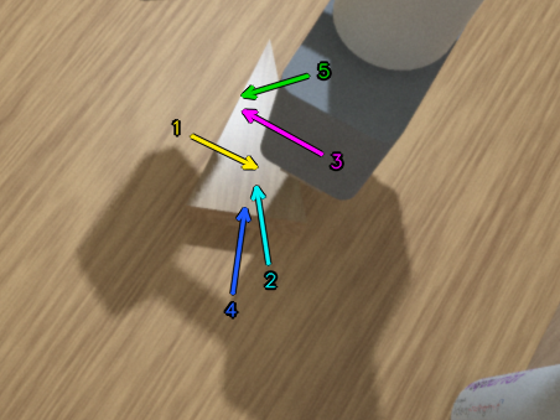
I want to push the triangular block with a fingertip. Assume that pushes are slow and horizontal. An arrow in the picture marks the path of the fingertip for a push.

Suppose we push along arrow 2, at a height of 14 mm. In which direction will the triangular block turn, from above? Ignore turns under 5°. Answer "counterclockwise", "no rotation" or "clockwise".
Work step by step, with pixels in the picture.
The push goes from (268, 263) to (256, 187).
In the picture, it goes mostly up.
The center of mass is at (252, 160).
The push's line passes through the center of mass.
Pushing up, through the center of mass, slides it with almost no turn.
Answer: no rotation
